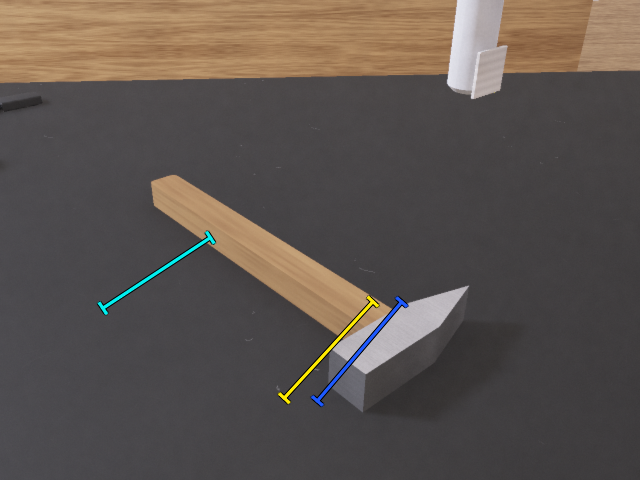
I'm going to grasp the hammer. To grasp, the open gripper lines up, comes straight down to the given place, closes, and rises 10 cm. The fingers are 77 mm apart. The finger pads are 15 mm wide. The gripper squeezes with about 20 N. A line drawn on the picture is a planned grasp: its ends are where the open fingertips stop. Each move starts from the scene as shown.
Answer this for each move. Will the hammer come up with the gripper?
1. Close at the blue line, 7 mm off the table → Yes.
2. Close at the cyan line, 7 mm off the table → No.
